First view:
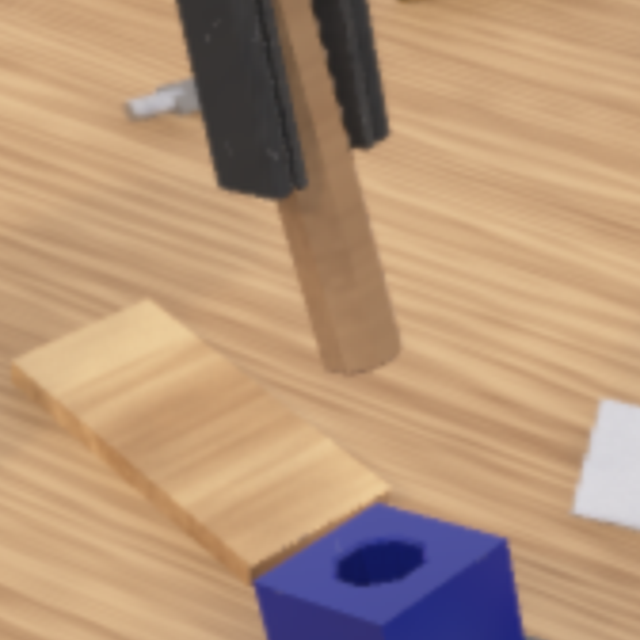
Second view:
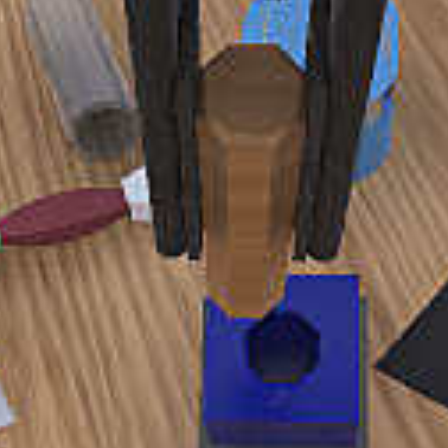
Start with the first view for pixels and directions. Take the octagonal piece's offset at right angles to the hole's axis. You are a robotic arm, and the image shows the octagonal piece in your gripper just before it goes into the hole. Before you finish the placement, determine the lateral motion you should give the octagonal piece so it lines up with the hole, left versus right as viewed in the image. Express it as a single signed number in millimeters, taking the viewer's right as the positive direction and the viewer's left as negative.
-3.5 mm
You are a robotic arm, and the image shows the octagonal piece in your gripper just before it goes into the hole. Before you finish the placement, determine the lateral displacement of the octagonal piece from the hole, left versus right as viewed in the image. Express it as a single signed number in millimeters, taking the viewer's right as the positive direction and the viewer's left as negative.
+3.5 mm
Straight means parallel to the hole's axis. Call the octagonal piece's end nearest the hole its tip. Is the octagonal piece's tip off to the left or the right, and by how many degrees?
The right, 4°
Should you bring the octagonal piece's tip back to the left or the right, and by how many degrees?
The left, 4°
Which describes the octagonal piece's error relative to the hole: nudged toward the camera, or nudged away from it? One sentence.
It's nudged away from the camera.
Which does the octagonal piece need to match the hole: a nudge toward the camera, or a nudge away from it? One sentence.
It needs a nudge toward the camera.
